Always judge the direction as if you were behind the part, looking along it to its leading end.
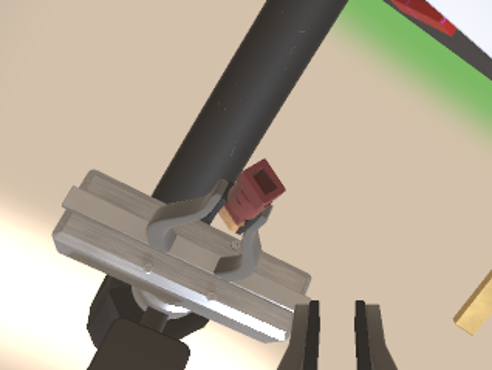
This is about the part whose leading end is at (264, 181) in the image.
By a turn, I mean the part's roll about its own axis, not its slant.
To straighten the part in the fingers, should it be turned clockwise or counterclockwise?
clockwise
